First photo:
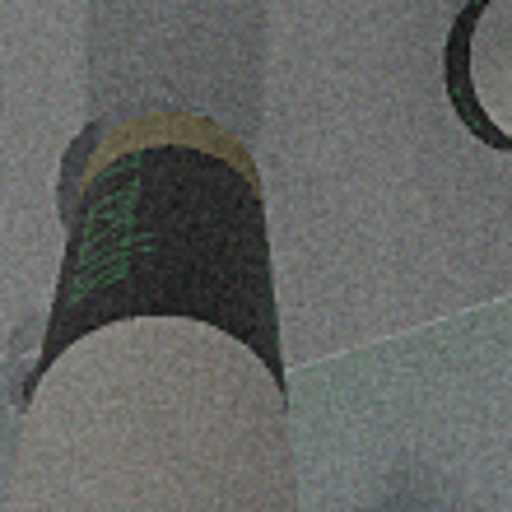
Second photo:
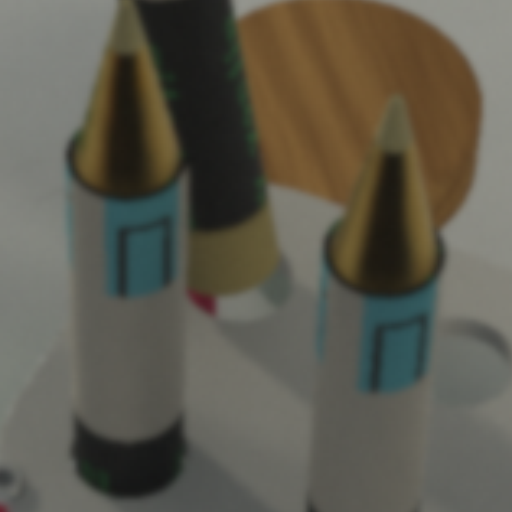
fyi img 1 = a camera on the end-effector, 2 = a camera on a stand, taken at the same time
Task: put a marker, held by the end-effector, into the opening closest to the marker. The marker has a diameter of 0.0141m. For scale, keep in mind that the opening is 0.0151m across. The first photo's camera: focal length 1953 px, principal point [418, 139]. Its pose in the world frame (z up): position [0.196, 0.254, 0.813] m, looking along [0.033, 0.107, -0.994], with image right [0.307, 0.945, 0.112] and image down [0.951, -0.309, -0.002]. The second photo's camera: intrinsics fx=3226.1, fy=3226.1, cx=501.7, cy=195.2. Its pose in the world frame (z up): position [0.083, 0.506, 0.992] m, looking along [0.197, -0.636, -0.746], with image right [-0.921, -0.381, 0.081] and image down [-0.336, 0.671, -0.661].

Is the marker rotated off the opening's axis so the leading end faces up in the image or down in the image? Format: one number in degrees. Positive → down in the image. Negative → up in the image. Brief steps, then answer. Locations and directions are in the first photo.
Leading end at [171, 196]
50 mm back along its center line: [157, 442]
If it were straight, that would be at [159, 222]
The difference has a component of 222.1 px down in the image
At about 18.94 px/mm, that's 222.1 / 18.94 = 11.7 mm
Its rear end leans asin(11.7 / 50) = 14° that way, so its leading end points up in the image
Answer: -14

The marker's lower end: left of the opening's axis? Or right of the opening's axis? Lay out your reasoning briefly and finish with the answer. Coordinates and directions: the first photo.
Leading end at [171, 196], opening at [151, 191]
Gap along the axis ≈ 3.6 mm
Pushed straight in, it lands at [172, 195]
Its miss has a component of 21.1 px right
Scale that way ≈ 12.66 px/mm
Offset = 21.1 / 12.66 = 1.7 mm
Answer: right

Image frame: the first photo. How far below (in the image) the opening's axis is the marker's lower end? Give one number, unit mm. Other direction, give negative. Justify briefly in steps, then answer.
Leading end at [171, 196], opening at [151, 191]
Gap along the axis ≈ 3.6 mm
Pushed straight in, it lands at [172, 195]
Its miss has a component of 4.6 px down in the image
Scale that way ≈ 12.55 px/mm
Offset = 4.6 / 12.55 = 0.4 mm
Answer: 0.4
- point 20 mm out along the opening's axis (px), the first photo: [144, 198]
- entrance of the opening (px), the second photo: [238, 278]
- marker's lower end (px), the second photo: [228, 266]
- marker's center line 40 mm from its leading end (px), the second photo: [181, 28]
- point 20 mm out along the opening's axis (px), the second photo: [241, 180]
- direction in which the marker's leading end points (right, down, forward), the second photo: [0.10, 0.77, 0.63]
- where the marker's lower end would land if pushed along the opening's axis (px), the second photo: [228, 283]
